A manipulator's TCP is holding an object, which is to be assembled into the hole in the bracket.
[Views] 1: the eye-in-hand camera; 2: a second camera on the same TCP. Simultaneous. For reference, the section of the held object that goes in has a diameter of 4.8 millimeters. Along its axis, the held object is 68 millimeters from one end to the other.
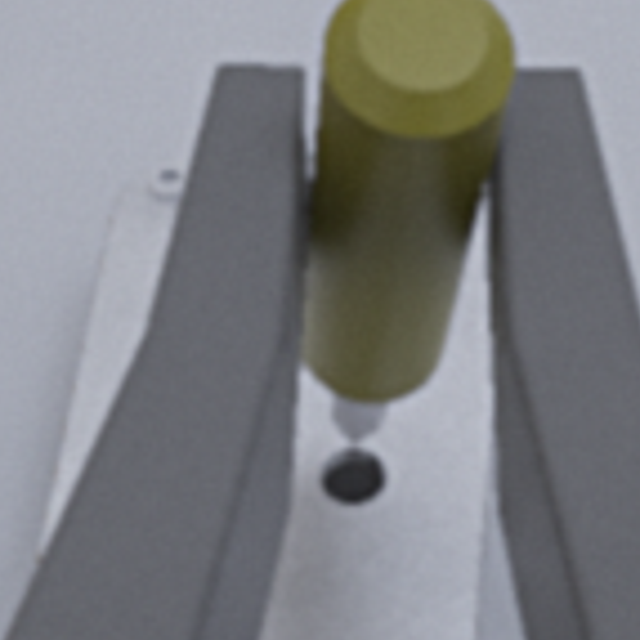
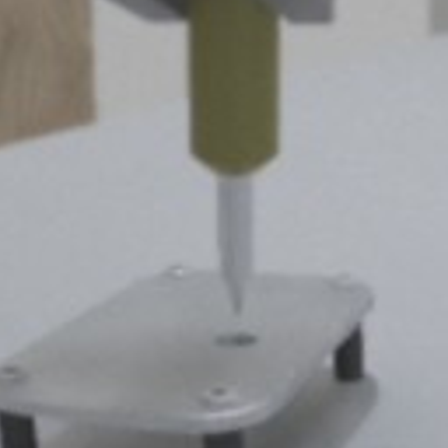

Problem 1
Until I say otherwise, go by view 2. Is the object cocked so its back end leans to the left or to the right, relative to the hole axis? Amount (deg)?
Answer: Right, 1°
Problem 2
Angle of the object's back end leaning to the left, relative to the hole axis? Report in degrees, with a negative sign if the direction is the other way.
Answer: -1
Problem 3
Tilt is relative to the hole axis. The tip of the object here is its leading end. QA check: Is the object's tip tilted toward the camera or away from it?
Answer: The tip is tilted 12° away from the camera.
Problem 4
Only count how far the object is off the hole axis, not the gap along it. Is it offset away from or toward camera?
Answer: Away
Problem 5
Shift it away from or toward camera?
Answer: Toward
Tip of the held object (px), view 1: (353, 441)
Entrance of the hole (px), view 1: (353, 476)
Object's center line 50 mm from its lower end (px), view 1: (398, 178)
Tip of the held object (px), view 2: (237, 313)
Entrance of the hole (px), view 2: (236, 340)
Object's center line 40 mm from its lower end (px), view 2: (233, 28)
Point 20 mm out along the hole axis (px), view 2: (228, 195)
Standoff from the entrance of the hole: 3 mm
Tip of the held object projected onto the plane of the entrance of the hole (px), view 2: (239, 337)
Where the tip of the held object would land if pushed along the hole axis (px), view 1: (353, 460)
